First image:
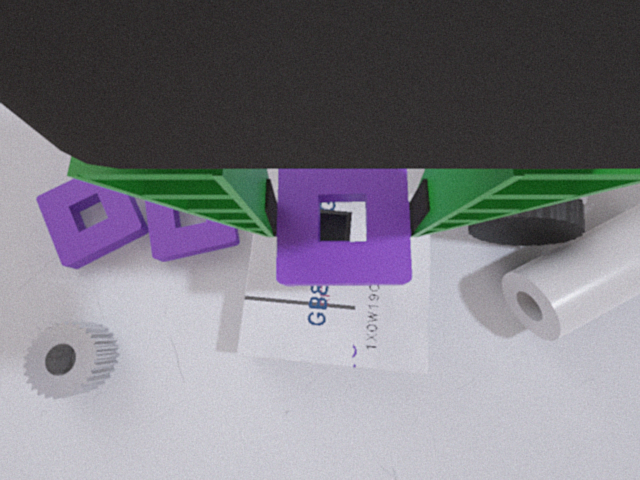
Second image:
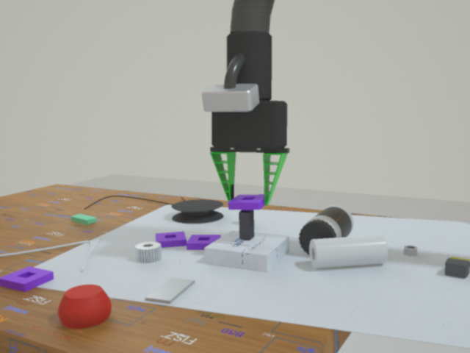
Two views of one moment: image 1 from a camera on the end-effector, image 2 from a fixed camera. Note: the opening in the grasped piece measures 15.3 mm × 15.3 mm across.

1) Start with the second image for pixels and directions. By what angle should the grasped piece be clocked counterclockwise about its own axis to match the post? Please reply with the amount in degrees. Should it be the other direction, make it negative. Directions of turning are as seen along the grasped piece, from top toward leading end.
-5
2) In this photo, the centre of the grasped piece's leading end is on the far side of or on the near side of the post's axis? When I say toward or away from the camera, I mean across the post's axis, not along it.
near side
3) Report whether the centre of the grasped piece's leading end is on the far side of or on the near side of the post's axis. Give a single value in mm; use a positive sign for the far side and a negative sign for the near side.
-1.5
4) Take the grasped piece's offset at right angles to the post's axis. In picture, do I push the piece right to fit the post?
No
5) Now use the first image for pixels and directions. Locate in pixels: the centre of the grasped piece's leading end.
(342, 224)
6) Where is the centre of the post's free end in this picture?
(330, 228)
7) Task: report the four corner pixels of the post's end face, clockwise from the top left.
(316, 212), (346, 214), (344, 244), (313, 241)
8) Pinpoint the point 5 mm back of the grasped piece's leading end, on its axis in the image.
(342, 220)
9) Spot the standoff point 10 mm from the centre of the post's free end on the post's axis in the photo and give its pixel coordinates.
(331, 219)
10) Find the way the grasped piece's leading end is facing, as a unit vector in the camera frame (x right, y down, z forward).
[0.07, 0.20, 0.98]
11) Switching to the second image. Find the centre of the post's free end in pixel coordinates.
(246, 209)
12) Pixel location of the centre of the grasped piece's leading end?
(249, 205)
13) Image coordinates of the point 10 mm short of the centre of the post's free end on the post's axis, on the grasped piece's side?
(246, 201)
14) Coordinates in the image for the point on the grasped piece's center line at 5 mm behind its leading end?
(248, 201)
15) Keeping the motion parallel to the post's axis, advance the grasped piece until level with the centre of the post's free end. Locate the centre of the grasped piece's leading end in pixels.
(249, 209)
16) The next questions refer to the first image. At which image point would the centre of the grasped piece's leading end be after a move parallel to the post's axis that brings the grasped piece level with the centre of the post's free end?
(341, 228)
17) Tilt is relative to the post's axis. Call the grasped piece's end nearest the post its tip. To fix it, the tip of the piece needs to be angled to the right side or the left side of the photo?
It needs to be angled to the left side.
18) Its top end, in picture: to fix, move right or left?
right
